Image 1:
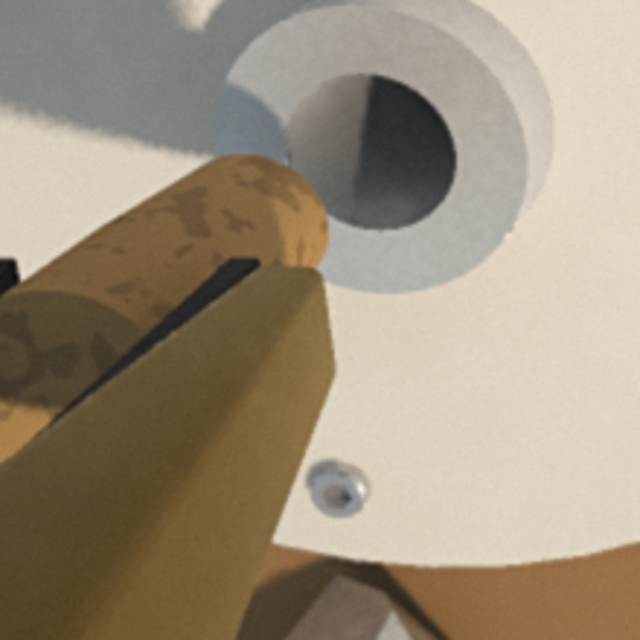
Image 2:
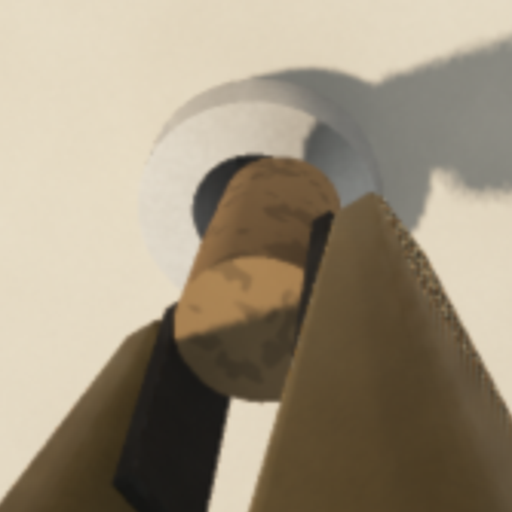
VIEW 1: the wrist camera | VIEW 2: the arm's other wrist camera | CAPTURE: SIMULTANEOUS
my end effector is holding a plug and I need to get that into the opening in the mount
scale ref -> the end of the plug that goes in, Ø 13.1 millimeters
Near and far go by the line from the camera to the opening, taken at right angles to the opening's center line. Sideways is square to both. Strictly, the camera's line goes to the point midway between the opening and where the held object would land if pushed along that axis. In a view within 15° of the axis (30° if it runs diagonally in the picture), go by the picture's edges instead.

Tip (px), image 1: x=252, y=223
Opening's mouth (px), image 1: x=371, y=153
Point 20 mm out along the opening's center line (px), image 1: x=245, y=271
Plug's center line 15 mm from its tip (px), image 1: x=140, y=323
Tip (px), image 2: x=282, y=210
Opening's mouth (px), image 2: x=257, y=214
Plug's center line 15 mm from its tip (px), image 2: x=267, y=283
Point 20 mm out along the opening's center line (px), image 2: x=236, y=309
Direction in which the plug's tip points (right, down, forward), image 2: [0.00, -0.26, 0.97]
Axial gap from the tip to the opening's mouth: 8.6 mm
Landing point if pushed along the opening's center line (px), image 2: x=289, y=173
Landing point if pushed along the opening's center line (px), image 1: x=306, y=175

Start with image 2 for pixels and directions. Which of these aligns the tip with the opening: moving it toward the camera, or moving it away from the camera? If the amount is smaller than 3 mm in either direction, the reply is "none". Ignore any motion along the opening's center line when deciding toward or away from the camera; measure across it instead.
Away

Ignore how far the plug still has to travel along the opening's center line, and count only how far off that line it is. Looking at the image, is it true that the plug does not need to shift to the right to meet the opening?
Yes

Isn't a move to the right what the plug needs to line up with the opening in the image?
No

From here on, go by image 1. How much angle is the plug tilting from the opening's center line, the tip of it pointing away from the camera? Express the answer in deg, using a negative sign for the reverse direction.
0
